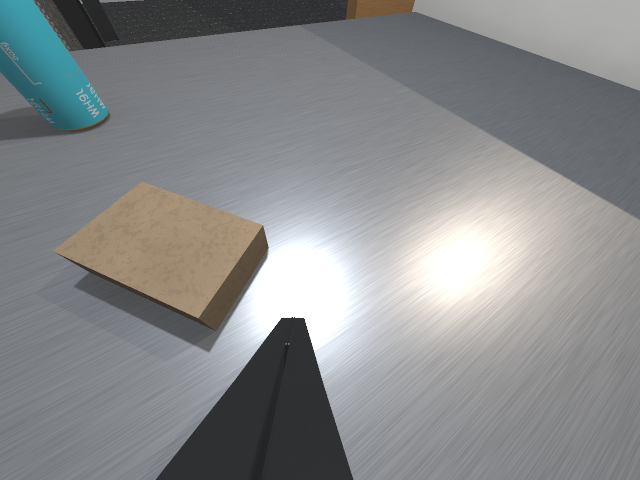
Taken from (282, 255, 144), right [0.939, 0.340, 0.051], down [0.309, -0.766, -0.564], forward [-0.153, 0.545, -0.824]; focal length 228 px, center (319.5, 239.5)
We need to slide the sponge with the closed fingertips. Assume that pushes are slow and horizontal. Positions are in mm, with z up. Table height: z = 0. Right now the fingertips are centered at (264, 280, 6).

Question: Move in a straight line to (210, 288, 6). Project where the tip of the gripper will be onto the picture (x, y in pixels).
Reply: (218, 287)

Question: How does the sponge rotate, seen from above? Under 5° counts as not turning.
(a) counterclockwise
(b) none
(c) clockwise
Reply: b

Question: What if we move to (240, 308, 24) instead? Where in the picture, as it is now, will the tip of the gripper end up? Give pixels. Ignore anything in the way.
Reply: (273, 263)
